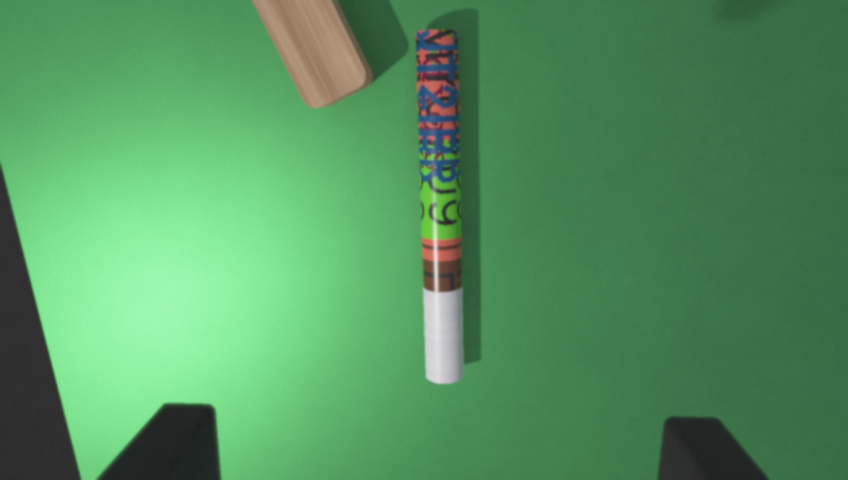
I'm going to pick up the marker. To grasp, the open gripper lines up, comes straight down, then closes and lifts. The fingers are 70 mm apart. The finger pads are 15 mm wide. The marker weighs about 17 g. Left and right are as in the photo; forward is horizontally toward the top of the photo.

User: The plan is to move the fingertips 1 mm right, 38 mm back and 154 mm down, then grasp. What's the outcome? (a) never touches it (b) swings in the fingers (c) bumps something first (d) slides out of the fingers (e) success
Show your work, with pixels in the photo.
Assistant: Open fingertips: (359, 321) and (525, 324)
Their height above the table: 7 mm
Way in: clear.
The fingers overlap it by 9 mm from their tips.
Width at the pads: 16 mm
Once gripped, the pads press on it head-on.
Weight: about 17 g
Center of mass: (441, 215), 46 mm horizontally from the middle of where it's gripped
The pads can hold that.
Answer: e

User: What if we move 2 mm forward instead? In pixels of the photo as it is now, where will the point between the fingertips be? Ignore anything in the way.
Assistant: (436, 448)

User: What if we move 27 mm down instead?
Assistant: (440, 380)

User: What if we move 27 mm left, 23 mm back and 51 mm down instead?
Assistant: (330, 418)
